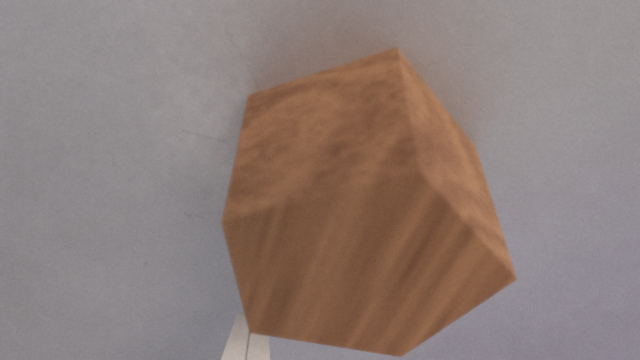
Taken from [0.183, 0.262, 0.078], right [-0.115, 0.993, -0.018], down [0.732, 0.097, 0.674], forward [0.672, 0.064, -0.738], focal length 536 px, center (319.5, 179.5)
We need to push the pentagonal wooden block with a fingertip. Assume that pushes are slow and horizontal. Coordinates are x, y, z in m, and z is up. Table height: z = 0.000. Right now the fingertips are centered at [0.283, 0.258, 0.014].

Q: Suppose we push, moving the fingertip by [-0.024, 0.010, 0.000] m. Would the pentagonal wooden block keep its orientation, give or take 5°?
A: Yes
